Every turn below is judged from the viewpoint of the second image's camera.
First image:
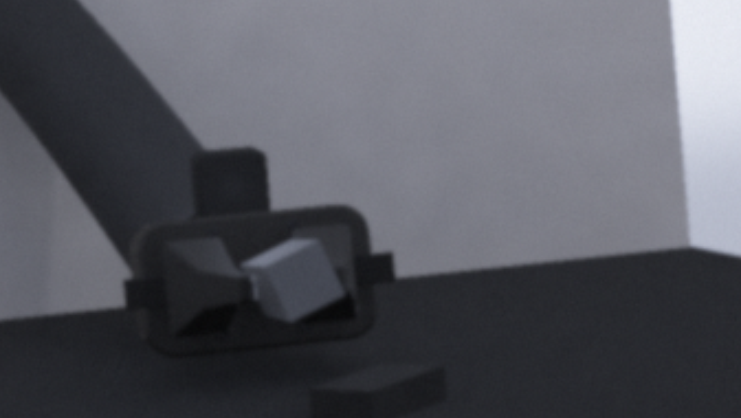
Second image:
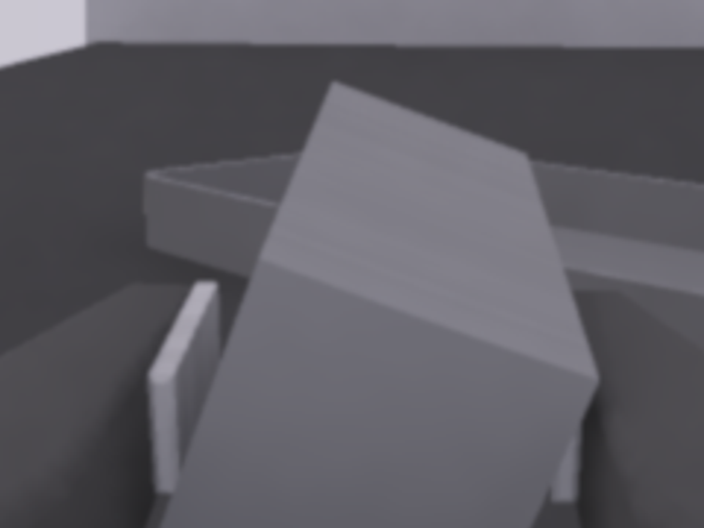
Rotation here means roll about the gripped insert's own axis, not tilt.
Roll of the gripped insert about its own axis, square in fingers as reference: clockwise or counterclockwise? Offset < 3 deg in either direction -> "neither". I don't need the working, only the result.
clockwise
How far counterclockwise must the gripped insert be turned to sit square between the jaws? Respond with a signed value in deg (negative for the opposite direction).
20.4
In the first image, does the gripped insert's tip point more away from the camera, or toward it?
toward
